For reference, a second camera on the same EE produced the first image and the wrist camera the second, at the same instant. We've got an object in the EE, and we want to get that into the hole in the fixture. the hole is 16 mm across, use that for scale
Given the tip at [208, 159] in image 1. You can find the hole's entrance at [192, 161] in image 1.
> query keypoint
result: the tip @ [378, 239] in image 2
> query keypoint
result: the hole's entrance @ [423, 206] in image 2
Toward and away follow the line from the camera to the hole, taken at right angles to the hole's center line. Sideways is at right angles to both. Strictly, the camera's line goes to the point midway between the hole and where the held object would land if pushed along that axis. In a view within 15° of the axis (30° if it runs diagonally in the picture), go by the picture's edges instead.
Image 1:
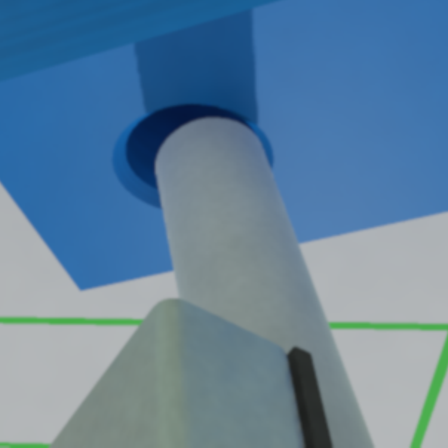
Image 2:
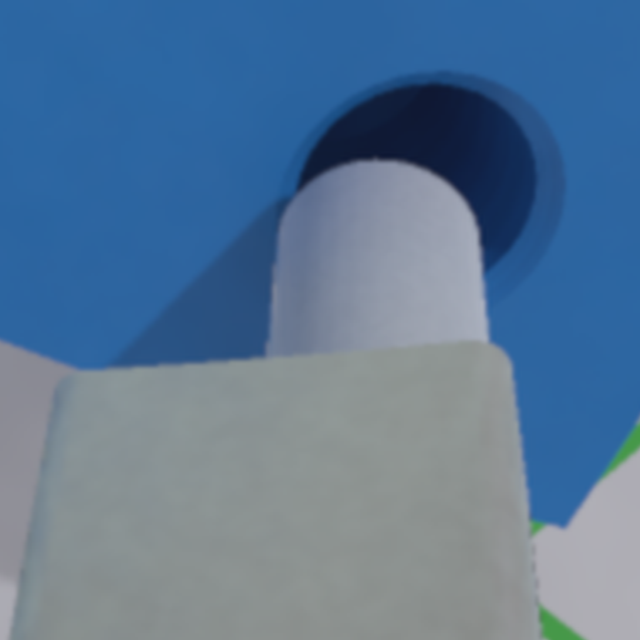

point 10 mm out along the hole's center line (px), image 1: [194, 231]
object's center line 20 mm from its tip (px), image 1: [244, 287]
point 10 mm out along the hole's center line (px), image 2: [466, 285]
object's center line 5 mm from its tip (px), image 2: [378, 282]
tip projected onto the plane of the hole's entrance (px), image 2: [369, 221]
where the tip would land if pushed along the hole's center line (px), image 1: [208, 143]
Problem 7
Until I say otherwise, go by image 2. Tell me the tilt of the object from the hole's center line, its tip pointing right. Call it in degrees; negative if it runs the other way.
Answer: 13
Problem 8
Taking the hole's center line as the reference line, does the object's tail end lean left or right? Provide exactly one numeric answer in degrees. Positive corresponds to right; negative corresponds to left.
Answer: -13
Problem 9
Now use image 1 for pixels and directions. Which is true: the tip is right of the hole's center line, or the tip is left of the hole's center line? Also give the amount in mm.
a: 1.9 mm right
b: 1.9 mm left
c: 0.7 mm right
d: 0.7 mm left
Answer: a
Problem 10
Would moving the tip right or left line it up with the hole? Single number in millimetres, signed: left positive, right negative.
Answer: 1.9
